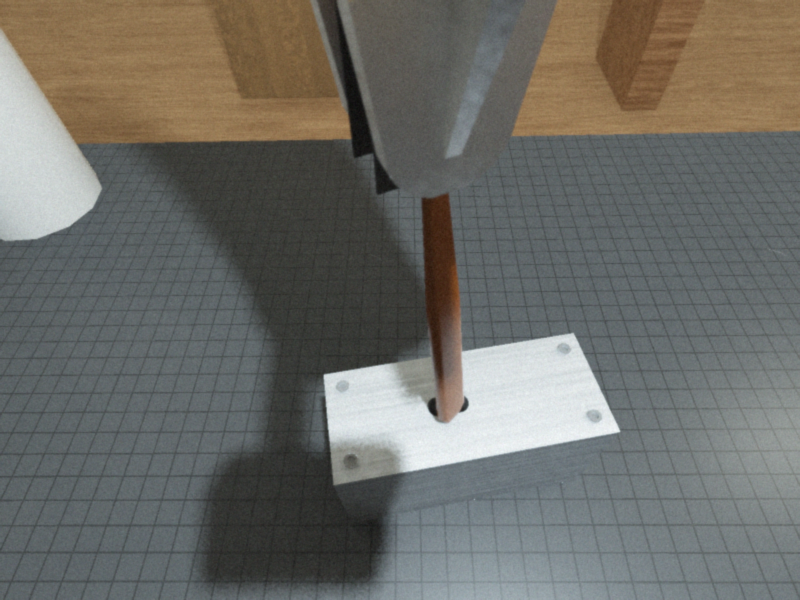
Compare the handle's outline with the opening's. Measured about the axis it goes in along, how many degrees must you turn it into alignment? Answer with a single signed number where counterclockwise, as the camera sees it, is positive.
-37.3 degrees
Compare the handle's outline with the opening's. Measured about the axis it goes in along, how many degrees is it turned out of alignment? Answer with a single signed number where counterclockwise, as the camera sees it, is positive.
+37.3 degrees
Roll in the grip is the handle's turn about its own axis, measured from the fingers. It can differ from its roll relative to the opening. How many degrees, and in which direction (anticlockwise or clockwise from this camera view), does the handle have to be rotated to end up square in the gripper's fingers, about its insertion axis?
23.3°, clockwise
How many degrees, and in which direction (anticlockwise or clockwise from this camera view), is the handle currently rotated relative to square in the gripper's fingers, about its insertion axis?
23.3°, anticlockwise
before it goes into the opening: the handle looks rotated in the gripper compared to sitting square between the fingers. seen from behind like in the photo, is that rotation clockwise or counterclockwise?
counterclockwise
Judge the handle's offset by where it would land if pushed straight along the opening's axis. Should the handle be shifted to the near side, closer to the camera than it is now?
No
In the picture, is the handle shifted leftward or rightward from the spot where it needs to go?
It's shifted rightward.
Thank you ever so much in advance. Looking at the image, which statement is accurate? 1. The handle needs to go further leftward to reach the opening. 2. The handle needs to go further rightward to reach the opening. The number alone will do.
1
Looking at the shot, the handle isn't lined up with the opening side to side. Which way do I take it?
Left
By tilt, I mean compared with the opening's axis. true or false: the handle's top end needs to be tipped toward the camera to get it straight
true
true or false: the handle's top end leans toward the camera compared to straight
false
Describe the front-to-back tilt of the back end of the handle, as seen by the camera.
Leaning away from the camera
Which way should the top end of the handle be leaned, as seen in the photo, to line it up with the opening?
Right
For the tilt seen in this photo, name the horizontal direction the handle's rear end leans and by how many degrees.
Left, 7.4°
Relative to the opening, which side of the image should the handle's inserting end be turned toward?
Left
